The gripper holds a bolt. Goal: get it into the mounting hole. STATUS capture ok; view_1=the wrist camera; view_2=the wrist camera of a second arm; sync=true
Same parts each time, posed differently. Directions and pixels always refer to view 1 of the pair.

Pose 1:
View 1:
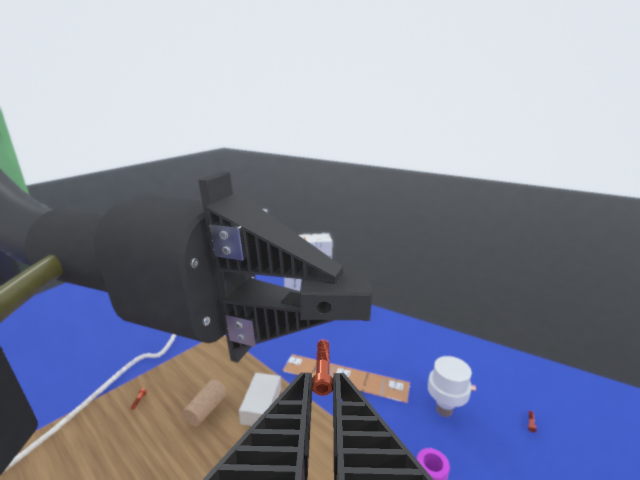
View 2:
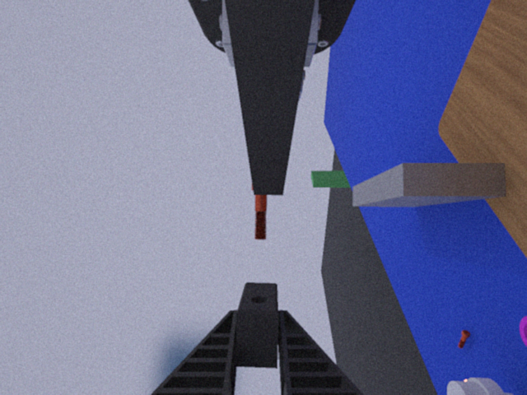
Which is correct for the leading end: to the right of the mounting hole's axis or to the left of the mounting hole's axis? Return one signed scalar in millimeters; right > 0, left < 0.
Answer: 0.0
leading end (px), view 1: (323, 344)
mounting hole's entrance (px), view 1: (324, 308)
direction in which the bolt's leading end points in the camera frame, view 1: [0.03, -0.42, 0.91]
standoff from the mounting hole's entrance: 24.8 mm

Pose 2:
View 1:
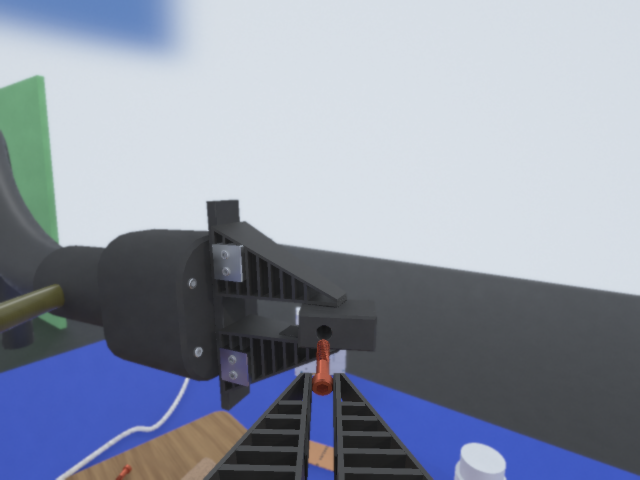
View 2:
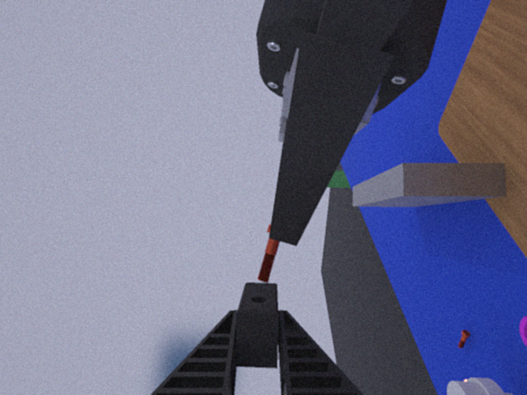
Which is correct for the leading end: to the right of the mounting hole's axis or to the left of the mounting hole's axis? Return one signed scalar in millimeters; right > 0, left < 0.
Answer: 0.5
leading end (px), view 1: (323, 344)
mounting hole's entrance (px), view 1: (324, 333)
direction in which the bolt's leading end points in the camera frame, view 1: [0.03, -0.42, 0.91]
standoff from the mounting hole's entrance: 7.8 mm
